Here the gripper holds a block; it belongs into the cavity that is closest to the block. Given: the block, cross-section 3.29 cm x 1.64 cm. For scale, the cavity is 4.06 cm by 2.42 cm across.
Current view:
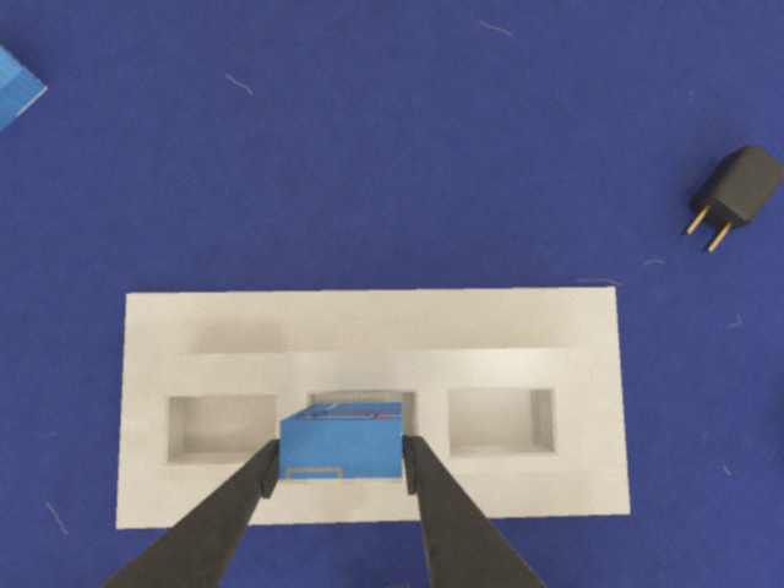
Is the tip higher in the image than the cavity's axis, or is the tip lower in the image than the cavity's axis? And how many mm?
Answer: higher, 0.8 mm
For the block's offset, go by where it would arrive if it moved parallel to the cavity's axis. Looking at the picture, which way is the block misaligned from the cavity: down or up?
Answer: Up
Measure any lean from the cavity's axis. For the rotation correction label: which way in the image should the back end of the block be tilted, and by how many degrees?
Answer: Right, 3°
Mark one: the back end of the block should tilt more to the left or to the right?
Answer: right
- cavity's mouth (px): [362, 425]
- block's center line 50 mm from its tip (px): [340, 451]
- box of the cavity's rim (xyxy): [309, 391, 416, 459]
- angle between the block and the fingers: 12 degrees
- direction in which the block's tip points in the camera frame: [0.02, 0.12, 0.99]
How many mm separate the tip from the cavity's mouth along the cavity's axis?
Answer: Unclear from nearly end-on: probably 3 to 23 mm. A look from the side would help.
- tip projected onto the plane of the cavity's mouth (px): [358, 422]
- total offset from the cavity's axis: 1.7 mm
